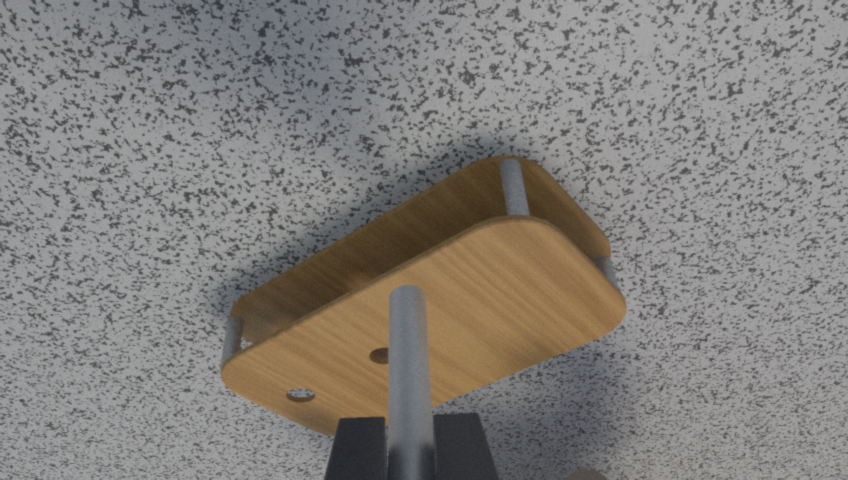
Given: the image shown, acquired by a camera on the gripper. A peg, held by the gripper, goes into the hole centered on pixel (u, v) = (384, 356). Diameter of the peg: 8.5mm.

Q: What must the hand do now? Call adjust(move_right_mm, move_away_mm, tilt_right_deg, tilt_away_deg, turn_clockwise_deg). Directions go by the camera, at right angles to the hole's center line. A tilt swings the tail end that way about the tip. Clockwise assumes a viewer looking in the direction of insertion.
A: adjust(-6.1, 40.9, 1, 10, 0)
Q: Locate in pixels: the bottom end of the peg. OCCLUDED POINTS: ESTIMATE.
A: (407, 298)
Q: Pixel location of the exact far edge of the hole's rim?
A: (385, 364)
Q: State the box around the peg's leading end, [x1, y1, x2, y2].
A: [389, 284, 426, 311]
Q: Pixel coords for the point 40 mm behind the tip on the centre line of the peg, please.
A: (410, 447)
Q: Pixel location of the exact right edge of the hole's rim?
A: (400, 355)
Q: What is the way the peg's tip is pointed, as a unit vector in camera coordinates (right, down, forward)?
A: [-0.03, -0.63, 0.77]
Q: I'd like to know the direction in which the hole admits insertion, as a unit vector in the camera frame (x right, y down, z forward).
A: [-0.04, -0.75, 0.66]
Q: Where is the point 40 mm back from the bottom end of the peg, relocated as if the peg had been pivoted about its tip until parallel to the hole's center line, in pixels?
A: (413, 466)
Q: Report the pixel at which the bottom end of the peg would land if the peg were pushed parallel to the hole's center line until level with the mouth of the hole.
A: (406, 263)
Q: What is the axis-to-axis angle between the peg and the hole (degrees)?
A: 9.8°
